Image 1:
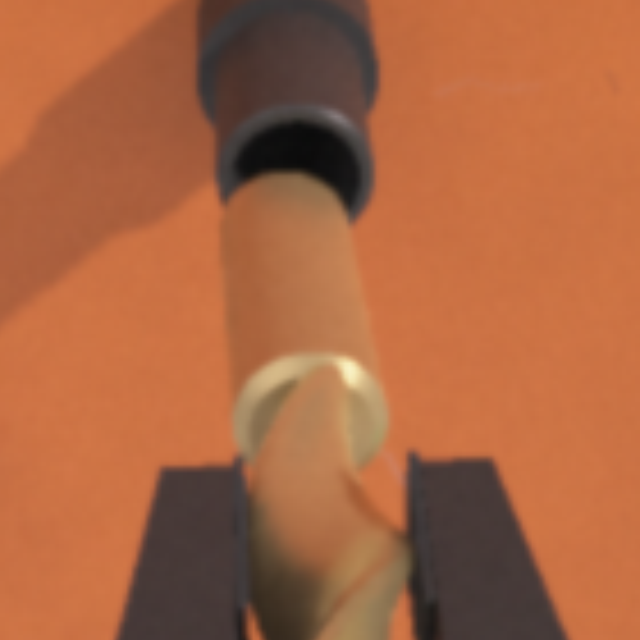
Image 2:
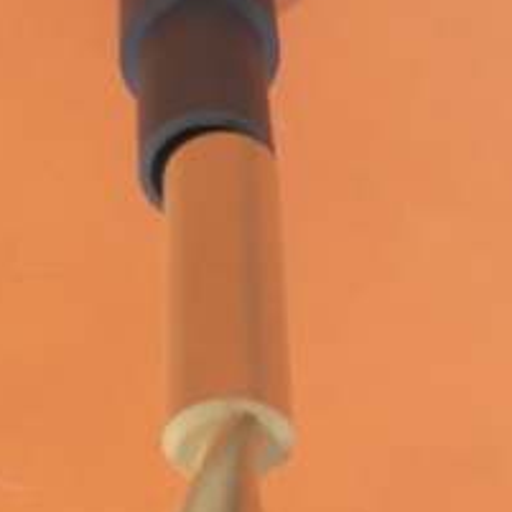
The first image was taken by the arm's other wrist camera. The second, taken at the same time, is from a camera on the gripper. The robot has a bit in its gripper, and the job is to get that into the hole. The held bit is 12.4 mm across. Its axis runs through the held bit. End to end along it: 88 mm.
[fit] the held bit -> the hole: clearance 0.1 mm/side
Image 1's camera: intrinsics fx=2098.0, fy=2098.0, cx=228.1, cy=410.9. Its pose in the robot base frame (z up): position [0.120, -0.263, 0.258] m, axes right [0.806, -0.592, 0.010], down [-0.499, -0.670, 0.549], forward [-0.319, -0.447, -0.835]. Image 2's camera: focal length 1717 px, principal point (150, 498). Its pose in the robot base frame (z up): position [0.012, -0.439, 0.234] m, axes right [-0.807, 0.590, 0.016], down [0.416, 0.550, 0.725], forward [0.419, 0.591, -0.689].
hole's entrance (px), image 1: (295, 179)
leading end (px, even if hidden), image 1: (282, 228)
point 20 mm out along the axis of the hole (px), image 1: (304, 283)
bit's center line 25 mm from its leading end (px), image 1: (299, 346)
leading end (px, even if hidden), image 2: (221, 170)
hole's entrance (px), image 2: (207, 172)
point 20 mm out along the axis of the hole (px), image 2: (214, 288)
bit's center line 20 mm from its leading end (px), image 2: (225, 302)
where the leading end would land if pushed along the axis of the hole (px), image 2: (220, 148)
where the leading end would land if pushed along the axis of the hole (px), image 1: (281, 208)
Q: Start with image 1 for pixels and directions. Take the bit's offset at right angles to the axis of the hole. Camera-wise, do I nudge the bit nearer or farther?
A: nearer
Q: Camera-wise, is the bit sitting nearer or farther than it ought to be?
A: farther
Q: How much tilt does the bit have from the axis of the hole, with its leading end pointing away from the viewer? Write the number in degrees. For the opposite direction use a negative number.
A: +5
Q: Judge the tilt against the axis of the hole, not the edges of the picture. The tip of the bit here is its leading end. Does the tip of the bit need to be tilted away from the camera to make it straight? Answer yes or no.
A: no
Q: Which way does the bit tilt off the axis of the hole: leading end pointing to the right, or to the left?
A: left
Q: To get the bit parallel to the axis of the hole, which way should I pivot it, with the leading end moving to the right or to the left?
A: right
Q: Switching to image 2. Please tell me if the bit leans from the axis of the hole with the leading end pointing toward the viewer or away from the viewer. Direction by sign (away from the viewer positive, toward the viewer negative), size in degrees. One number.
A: -5
